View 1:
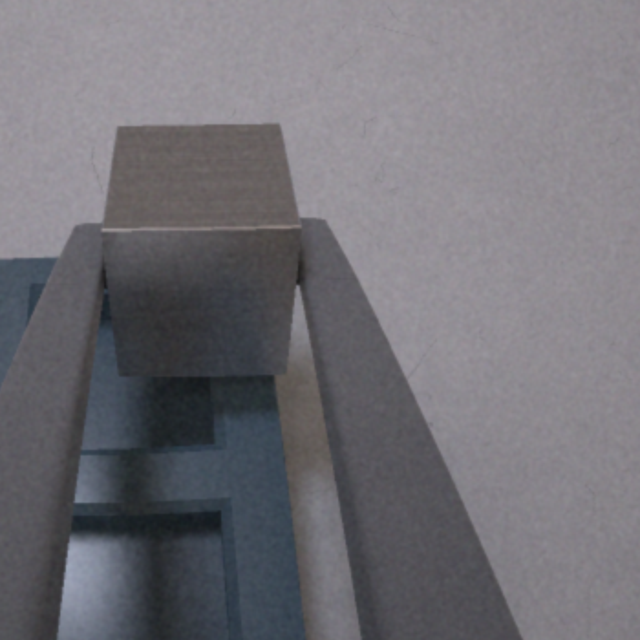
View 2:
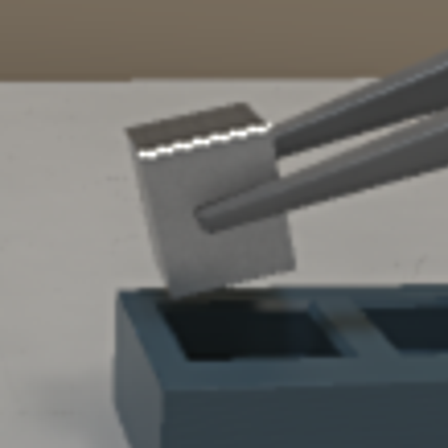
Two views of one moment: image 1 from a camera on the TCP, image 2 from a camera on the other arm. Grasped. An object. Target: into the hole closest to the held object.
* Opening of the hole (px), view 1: (120, 362)
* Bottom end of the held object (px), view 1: (201, 318)
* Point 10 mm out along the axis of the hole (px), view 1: (115, 340)
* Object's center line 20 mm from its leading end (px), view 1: (200, 241)
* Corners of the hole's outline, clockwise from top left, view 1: (38, 291), (203, 284), (215, 440), (27, 446)
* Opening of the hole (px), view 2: (252, 328)
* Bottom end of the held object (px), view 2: (223, 265)
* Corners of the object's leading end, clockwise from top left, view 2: (154, 262), (271, 234), (297, 269), (171, 300)
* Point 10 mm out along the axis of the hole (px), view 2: (255, 288)
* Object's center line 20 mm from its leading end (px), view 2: (207, 188)
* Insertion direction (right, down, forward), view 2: [-0.07, 0.95, 0.29]
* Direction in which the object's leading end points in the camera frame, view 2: [0.17, 0.93, 0.33]
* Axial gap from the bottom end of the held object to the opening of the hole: 10.2 mm
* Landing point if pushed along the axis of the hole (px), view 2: (221, 305)
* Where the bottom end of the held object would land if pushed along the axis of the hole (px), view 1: (201, 342)
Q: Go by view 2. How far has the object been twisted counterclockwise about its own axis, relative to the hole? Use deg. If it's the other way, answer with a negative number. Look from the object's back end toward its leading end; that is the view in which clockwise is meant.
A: -3
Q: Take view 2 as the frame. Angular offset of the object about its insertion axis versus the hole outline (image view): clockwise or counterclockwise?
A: clockwise
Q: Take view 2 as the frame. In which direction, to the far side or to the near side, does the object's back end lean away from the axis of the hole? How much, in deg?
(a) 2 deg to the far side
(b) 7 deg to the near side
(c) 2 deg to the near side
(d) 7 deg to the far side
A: c
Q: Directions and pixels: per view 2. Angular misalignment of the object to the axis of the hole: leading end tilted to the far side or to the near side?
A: Far side
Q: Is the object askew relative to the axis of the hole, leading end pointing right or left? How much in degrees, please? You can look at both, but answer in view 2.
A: 14 deg right
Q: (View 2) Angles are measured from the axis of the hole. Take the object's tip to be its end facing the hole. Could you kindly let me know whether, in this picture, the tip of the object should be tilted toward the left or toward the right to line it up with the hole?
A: The tip should be tilted toward the left.
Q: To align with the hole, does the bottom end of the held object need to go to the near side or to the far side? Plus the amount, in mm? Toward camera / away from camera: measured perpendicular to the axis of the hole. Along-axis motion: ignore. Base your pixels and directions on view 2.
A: 15.5 mm to the near side
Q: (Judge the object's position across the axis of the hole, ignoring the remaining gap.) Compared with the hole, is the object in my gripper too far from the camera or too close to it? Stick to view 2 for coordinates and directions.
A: It's too far from the camera.
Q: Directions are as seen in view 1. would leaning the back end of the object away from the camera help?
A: no
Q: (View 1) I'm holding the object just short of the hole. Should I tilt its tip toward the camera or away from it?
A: Away from the camera.
